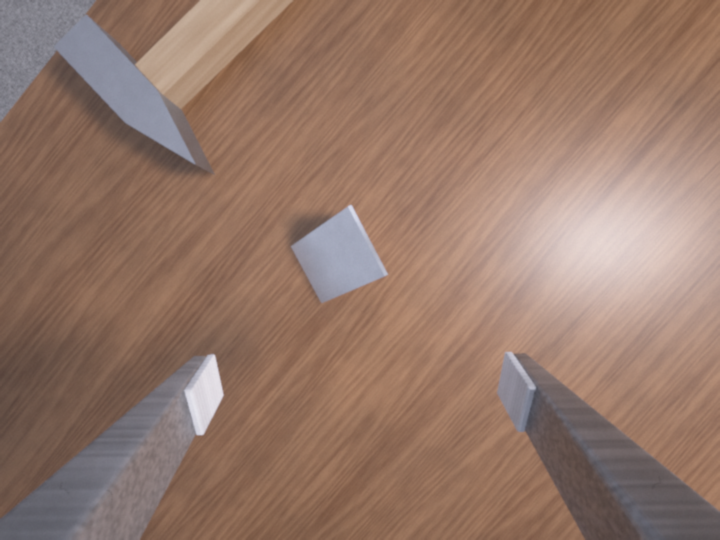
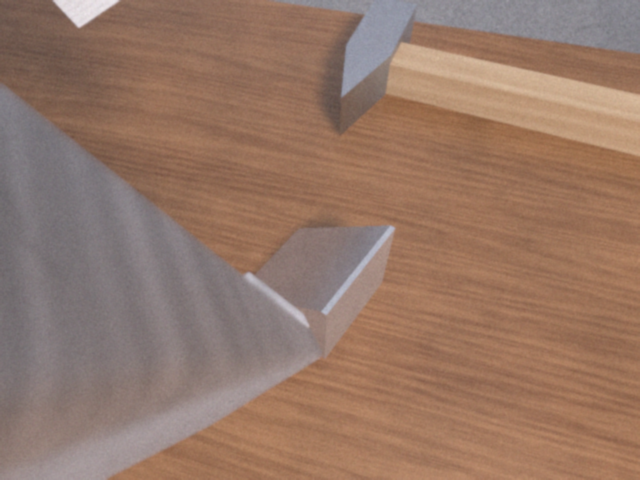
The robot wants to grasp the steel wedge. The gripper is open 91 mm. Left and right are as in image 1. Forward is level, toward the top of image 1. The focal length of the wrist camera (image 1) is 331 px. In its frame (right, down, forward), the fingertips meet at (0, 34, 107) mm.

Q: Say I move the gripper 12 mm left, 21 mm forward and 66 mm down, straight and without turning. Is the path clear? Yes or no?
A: Yes

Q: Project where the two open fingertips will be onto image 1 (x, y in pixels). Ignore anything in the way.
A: (249, 289) and (424, 287)

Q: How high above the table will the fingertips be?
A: 51 mm

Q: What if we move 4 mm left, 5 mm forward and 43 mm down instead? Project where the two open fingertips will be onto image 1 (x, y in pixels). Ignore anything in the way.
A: (250, 330) and (451, 328)

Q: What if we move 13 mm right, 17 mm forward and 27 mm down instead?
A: (278, 308) and (504, 306)

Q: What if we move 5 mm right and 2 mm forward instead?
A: (234, 369) and (515, 367)

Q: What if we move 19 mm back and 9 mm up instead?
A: (208, 449) and (511, 446)
